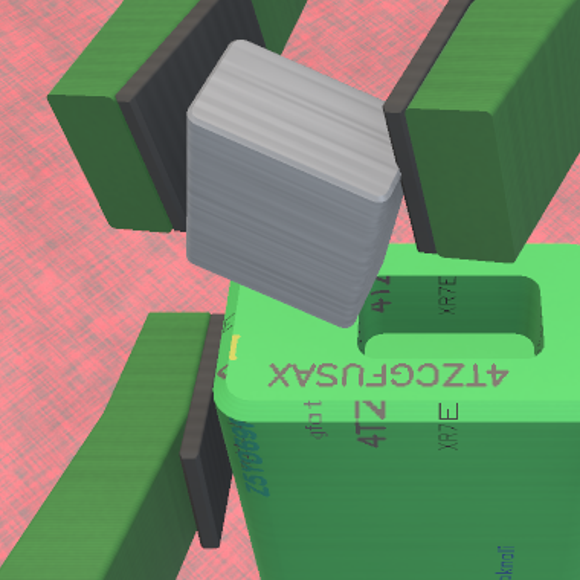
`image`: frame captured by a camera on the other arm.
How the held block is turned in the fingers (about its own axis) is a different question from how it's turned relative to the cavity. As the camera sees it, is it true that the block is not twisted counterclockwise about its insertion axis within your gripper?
Yes
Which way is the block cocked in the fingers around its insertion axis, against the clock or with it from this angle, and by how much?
With the clock, 3.0°
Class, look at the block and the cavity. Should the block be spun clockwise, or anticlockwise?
anticlockwise
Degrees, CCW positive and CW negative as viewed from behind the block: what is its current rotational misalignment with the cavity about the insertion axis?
-18.9°
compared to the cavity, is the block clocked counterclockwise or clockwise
clockwise
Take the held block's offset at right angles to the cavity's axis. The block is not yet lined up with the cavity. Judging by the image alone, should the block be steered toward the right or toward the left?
Toward the right
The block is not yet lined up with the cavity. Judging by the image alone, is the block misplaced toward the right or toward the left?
Toward the left
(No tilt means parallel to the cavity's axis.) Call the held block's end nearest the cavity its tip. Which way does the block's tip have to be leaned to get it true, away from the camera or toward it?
Toward
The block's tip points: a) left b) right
a
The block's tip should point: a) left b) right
b
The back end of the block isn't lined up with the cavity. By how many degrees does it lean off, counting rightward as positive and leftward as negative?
+10.7°
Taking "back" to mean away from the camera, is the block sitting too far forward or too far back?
too far forward
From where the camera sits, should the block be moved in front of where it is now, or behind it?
behind
